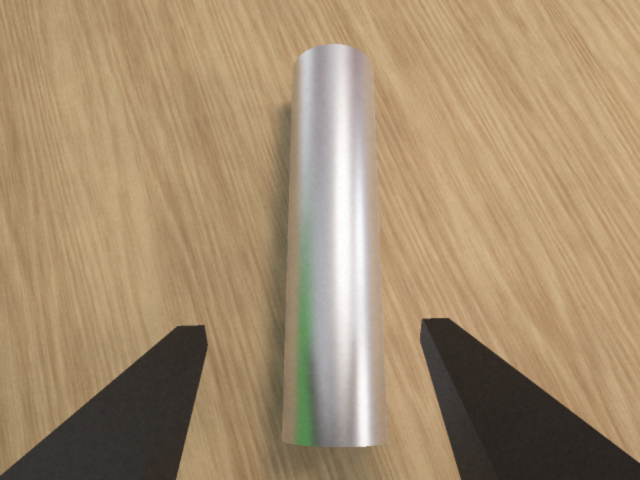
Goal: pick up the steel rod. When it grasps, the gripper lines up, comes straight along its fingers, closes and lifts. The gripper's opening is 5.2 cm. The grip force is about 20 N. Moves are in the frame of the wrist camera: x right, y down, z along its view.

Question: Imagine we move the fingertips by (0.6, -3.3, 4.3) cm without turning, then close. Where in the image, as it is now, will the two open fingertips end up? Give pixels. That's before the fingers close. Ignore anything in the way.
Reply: (255, 210) and (408, 206)

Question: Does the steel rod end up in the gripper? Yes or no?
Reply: Yes

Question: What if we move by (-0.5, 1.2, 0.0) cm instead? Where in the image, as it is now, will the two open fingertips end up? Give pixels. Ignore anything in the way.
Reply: (186, 385) and (400, 378)
